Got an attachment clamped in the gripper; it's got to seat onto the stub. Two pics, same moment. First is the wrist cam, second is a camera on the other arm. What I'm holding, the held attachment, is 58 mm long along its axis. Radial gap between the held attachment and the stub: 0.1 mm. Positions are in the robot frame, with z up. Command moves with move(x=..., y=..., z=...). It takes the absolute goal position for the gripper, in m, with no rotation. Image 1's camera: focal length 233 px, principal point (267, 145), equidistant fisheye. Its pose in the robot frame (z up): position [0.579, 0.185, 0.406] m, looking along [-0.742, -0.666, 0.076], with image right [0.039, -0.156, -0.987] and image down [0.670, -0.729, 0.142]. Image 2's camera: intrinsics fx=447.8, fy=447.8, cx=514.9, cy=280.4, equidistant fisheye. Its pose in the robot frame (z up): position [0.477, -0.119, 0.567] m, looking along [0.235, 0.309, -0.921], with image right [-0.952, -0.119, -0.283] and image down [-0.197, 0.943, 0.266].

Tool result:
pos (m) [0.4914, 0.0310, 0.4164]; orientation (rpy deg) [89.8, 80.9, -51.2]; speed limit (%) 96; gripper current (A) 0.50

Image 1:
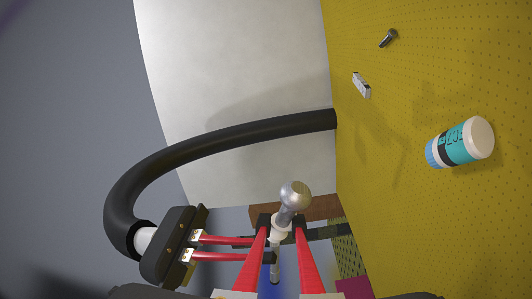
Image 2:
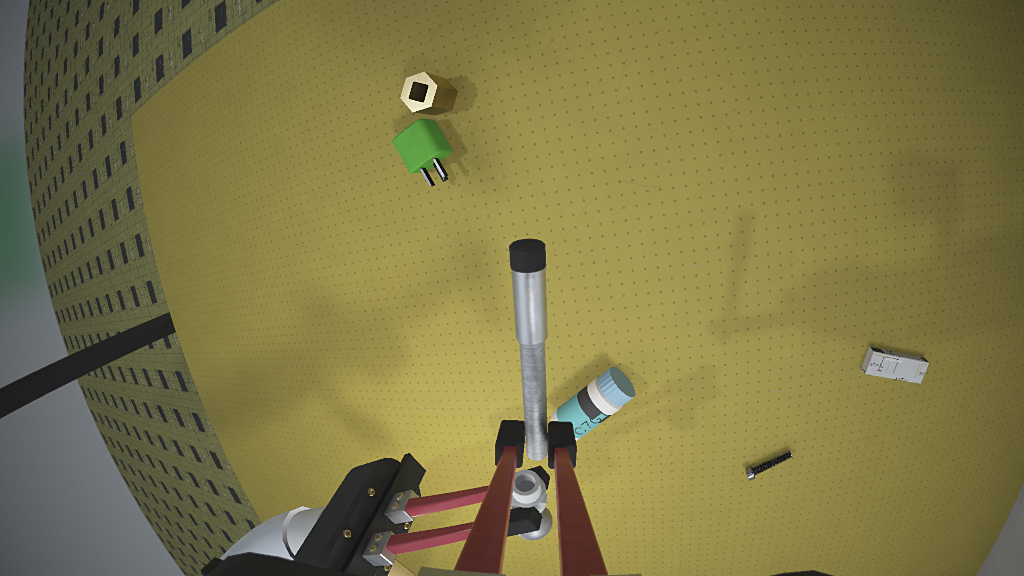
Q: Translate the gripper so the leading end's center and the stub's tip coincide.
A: move(x=0.4885, y=0.0110, z=0.4185)
